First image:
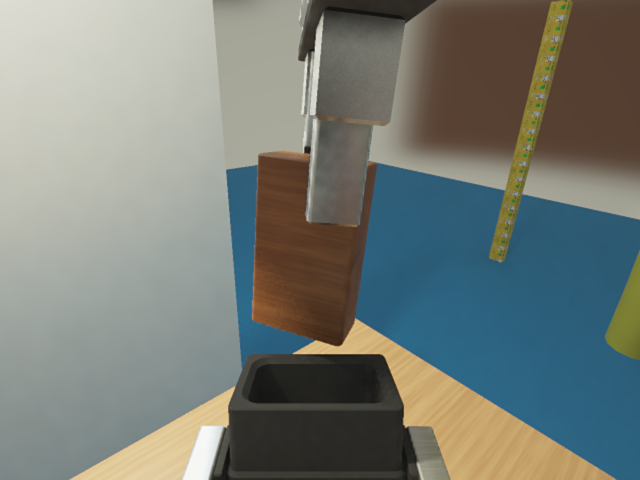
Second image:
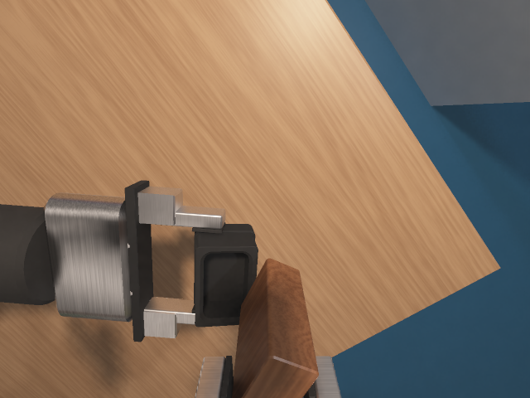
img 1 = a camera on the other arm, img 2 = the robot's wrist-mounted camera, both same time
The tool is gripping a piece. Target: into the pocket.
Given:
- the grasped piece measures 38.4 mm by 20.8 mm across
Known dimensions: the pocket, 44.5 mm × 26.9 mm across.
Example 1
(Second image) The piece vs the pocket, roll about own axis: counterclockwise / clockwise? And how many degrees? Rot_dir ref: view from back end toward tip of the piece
Clockwise, 21 degrees

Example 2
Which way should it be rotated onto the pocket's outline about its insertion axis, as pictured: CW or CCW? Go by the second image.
CCW

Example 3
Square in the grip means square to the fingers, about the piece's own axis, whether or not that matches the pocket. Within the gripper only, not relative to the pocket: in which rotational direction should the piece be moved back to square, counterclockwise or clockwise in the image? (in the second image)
Counterclockwise

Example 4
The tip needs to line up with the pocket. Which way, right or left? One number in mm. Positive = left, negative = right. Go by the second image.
24.9

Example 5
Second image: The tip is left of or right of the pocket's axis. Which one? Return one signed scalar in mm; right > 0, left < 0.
24.9

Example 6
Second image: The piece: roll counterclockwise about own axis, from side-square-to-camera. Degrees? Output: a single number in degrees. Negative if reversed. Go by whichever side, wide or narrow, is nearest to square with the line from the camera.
-27

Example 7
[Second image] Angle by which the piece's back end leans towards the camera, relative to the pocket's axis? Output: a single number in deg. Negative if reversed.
-3

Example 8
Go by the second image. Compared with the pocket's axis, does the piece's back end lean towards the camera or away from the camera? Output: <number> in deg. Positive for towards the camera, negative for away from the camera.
-3
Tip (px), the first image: (303, 321)
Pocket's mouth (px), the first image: (316, 377)
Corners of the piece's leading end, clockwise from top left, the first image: (252, 320), (274, 300), (353, 322), (339, 347)
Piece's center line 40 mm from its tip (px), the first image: (312, 229)
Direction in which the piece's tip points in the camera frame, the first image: [-0.09, 0.94, 0.33]
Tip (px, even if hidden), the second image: (269, 289)
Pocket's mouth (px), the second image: (226, 288)
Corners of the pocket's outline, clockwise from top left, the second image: (203, 254), (250, 254), (246, 318), (202, 320)
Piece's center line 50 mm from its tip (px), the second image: (271, 362)
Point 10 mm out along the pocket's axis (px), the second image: (226, 297)
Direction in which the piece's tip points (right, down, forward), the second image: [0.01, -0.36, 0.93]
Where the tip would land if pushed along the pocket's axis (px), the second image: (266, 279)
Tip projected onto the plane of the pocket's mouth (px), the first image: (303, 346)

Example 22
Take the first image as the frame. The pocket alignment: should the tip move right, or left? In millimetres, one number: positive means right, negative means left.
4.6

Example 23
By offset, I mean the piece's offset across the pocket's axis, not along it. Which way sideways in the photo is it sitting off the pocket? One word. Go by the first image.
left
